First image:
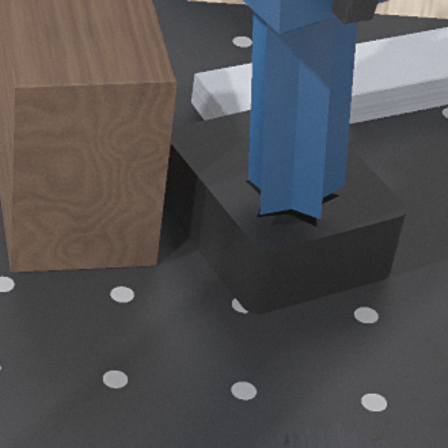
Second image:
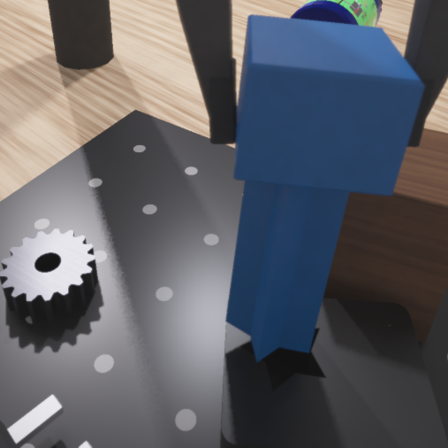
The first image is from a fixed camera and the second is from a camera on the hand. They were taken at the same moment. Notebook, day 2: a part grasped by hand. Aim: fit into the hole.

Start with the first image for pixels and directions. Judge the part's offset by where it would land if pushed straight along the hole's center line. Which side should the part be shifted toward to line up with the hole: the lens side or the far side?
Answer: the far side
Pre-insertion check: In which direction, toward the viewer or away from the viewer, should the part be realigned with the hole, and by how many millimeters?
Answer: Away from the viewer, 7.2 mm
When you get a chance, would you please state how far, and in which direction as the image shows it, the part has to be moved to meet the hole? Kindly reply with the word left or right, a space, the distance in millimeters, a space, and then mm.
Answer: left 0.9 mm
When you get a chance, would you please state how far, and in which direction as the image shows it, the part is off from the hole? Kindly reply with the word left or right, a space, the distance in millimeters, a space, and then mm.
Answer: right 0.9 mm
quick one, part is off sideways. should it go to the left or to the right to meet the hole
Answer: to the left
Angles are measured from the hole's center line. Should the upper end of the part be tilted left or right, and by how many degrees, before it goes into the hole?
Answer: Right, 6 degrees
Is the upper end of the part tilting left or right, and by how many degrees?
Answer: Left, 6 degrees
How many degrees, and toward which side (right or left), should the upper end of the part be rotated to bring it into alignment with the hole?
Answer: 6° to the right
